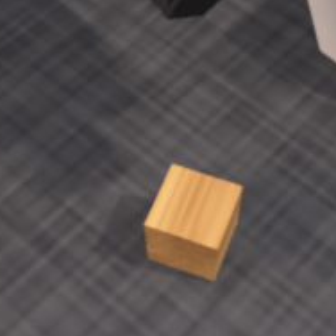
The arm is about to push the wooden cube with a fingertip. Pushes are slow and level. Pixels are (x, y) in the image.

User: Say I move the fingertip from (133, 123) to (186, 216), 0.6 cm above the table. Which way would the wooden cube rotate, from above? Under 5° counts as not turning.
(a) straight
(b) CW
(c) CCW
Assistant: a
